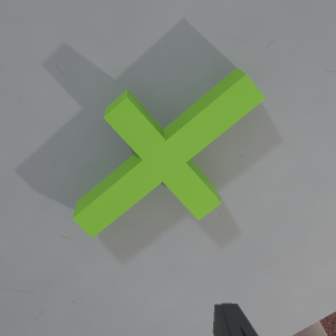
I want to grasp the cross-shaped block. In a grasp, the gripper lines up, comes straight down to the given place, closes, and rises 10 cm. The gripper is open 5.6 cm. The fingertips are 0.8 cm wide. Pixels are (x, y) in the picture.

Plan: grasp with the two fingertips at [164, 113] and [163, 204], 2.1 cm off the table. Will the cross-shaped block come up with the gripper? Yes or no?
Yes
